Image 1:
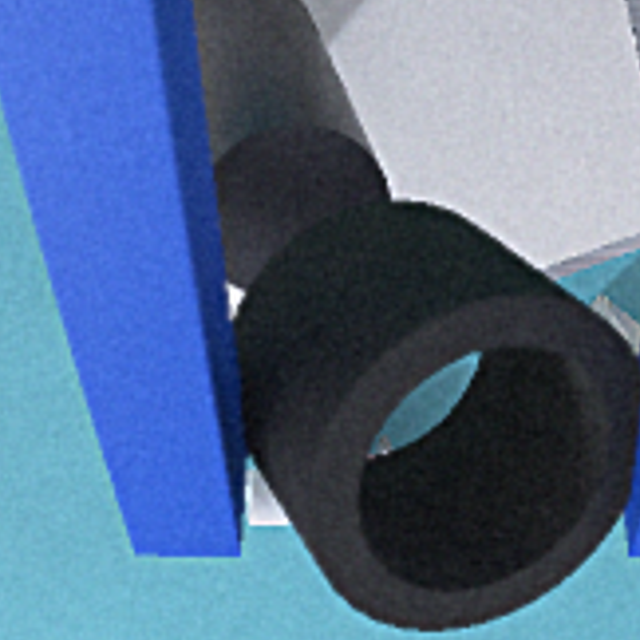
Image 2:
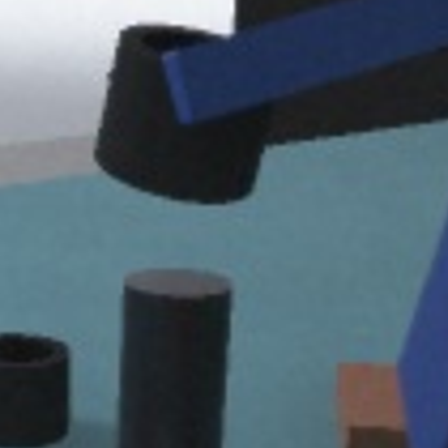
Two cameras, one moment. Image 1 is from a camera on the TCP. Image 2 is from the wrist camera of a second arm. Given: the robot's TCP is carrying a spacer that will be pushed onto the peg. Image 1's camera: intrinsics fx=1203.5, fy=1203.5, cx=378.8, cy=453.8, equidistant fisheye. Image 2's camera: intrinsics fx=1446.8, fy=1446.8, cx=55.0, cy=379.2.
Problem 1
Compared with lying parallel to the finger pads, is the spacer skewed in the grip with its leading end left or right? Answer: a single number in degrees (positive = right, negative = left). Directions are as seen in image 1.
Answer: -22
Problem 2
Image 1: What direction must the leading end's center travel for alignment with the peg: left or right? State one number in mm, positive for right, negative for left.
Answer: -3.6
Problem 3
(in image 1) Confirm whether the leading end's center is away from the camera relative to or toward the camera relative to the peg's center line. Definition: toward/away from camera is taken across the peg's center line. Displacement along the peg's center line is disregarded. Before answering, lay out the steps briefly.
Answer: Image 1: leading end at [377, 353], peg at [293, 215]
Image 2: leading end at [173, 171], peg at [178, 281]
Let g be the gap along the axis, d the offset away from image 1's camera, and s the offset to the right in image 1
s ≈ 3.6 mm
In image 1 it looks 13.6 mm out along the axis: 0.47 g + 0.88 d - 0.03 s = 13.6
In image 2 it looks 19.2 mm out along the axis: 0.97 g - 0.12 d - 0.22 s = 19.2
Solving: g = 21.1 mm, d = 4.3 mm
Answer: away
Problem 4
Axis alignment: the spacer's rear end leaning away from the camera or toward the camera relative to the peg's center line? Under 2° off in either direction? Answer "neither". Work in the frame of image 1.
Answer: toward
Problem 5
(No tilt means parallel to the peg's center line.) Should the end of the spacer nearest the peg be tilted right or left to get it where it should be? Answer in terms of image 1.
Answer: right
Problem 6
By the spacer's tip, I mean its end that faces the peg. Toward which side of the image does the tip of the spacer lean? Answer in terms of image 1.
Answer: Left
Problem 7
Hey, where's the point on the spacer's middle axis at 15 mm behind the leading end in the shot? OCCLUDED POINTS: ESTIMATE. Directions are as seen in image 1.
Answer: [450, 432]
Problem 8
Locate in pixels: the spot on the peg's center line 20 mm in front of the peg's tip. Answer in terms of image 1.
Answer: [323, 320]
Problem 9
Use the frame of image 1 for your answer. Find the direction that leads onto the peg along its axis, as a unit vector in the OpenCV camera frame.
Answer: [-0.19, -0.62, 0.76]
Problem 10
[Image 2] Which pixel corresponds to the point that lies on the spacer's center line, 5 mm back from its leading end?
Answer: [179, 144]
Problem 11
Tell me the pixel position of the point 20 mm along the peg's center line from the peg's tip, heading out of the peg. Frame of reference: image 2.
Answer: [183, 172]
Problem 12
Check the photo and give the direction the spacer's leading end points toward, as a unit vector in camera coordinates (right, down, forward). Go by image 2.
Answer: [-0.19, 0.86, 0.48]
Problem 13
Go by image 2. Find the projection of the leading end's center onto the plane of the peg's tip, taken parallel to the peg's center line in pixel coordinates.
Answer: [167, 288]
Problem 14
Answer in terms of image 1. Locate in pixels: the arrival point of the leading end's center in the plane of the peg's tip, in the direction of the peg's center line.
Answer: [338, 239]
